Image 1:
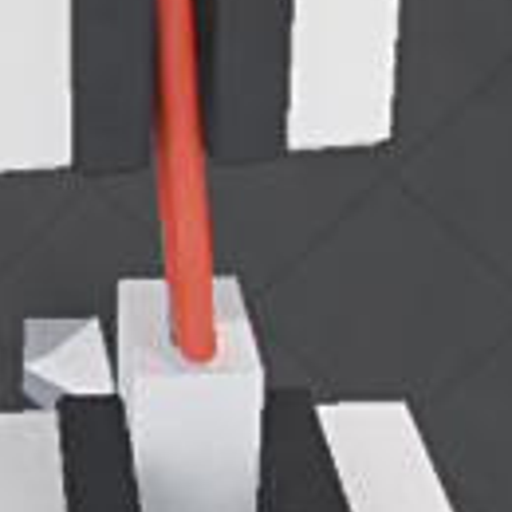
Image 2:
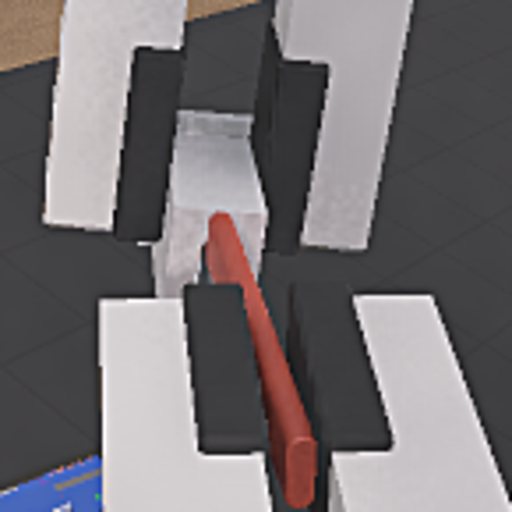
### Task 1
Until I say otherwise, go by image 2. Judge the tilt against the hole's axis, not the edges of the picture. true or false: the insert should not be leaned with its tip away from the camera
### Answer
false

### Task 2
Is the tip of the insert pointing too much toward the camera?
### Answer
Yes

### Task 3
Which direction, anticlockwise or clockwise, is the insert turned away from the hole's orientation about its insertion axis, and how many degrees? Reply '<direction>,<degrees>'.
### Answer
anticlockwise,6

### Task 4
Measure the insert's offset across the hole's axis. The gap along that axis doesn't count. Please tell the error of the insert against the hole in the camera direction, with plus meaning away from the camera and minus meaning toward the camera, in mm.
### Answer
-4.3 mm

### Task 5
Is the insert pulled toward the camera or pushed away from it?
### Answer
pulled

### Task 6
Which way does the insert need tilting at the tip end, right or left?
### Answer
Right

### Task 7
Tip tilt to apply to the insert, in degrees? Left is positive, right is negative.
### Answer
-5°

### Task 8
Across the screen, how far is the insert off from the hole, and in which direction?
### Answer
1.3 mm to the right
